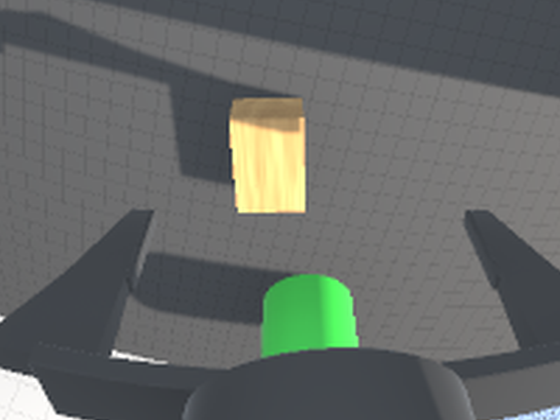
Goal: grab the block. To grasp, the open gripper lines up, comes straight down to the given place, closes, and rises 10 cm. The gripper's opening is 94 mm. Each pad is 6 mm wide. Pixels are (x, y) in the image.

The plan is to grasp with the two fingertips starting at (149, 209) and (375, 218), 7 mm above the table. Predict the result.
The fingers miss it, and close on air.
